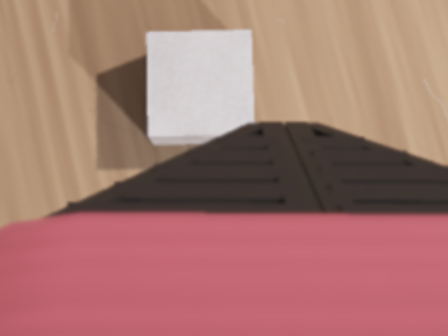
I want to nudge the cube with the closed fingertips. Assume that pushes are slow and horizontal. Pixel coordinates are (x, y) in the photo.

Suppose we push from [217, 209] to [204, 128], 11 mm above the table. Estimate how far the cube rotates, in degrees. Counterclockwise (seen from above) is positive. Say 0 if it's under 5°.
0
